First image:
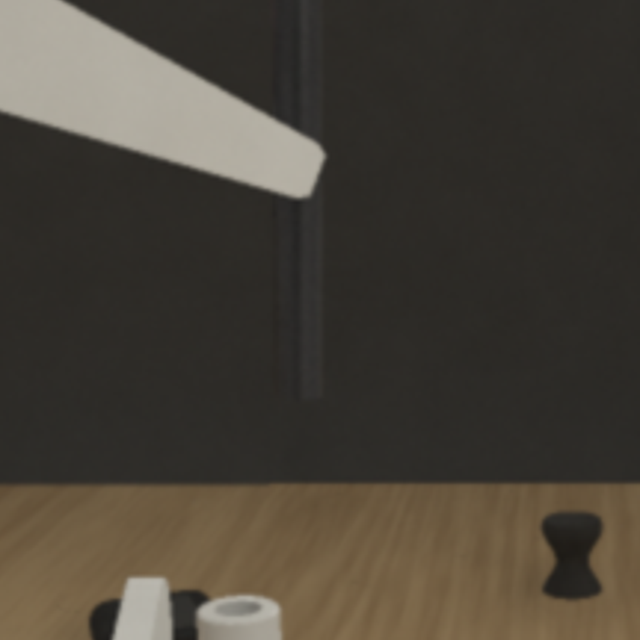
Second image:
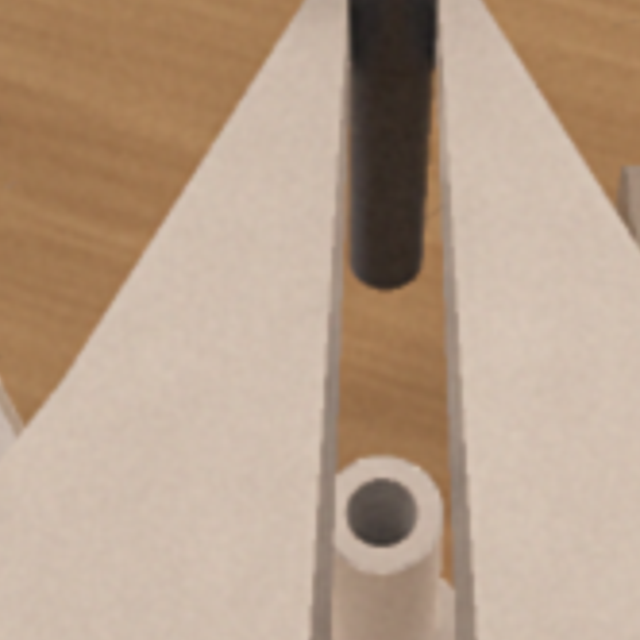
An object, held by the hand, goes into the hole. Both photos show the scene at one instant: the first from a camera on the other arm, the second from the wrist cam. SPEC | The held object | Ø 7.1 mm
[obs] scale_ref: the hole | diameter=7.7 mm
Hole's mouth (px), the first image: (237, 608)
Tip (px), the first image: (297, 395)
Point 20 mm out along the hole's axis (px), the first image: (229, 486)
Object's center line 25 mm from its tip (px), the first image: (297, 230)
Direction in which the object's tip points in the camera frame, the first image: [-0.02, 0.95, 0.32]
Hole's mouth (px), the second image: (381, 512)
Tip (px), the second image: (385, 258)
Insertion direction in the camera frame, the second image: [0.00, 0.60, 0.80]
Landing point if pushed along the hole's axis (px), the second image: (386, 413)
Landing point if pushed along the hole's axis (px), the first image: (308, 601)
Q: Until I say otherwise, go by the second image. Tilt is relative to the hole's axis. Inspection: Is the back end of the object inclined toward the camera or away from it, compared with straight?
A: The back end is inclined 3° away from the camera.
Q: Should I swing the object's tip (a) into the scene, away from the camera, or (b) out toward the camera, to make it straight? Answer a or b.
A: a
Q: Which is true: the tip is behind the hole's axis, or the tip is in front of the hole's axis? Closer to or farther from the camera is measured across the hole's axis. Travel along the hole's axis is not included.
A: Behind
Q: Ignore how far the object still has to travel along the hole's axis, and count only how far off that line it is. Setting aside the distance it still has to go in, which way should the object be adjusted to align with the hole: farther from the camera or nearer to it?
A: Nearer
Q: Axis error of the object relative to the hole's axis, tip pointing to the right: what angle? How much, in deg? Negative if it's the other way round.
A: -1
